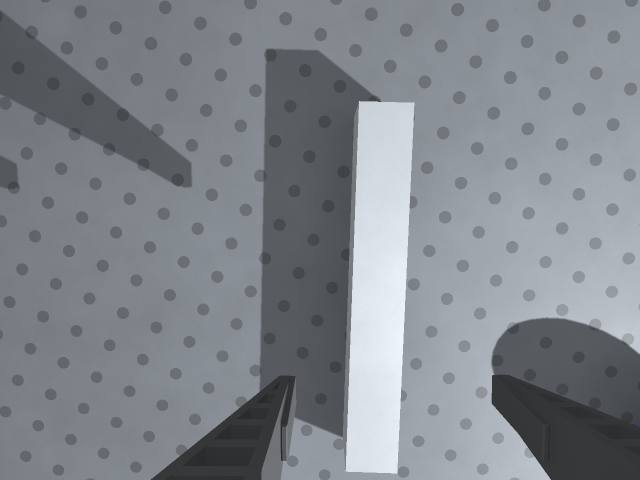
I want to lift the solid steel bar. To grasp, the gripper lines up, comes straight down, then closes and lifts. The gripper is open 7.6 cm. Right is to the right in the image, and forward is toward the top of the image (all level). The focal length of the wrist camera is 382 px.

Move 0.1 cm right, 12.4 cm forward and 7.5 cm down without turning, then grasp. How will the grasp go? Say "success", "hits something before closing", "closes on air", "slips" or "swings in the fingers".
swings in the fingers

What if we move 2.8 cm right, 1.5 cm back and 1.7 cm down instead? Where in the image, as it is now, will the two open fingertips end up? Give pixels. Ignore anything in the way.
[362, 403] and [537, 403]

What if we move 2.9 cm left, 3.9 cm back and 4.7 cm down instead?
[247, 420] and [393, 420]
